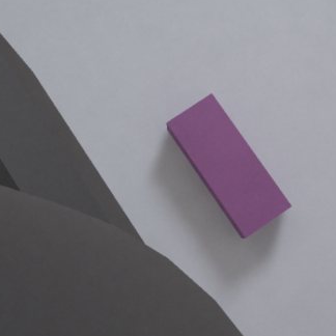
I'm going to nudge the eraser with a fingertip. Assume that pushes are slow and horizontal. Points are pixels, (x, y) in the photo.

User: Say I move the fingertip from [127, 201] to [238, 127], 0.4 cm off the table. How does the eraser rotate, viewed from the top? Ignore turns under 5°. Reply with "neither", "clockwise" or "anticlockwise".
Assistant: clockwise

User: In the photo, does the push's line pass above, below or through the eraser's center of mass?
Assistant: Above it

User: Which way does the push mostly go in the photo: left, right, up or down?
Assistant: right
